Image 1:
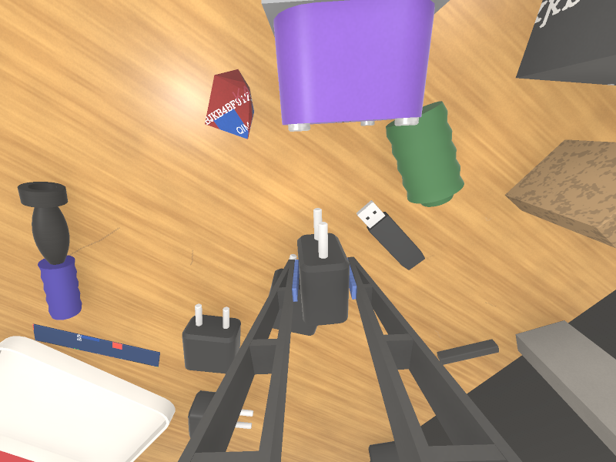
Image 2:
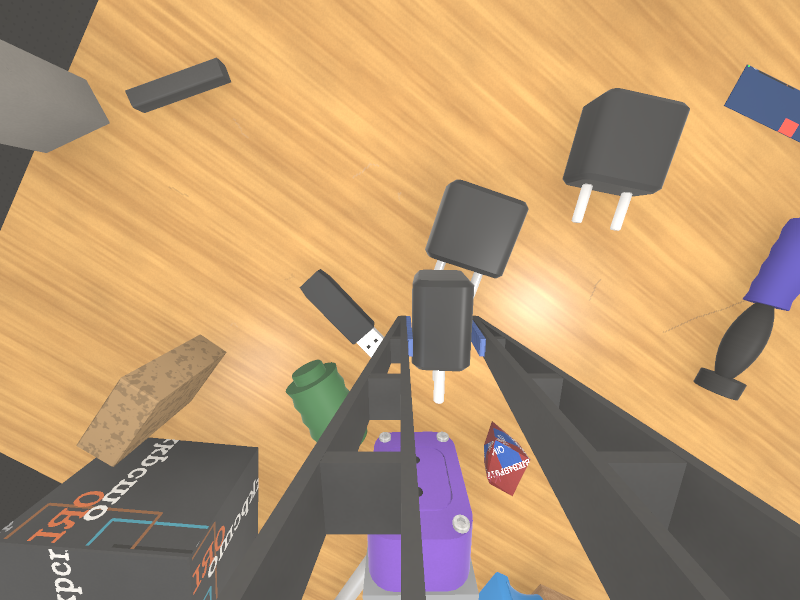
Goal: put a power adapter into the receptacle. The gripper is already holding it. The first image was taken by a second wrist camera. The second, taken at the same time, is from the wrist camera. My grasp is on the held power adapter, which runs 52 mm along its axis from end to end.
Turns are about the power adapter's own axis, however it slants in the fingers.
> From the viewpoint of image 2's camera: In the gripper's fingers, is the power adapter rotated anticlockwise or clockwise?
clockwise
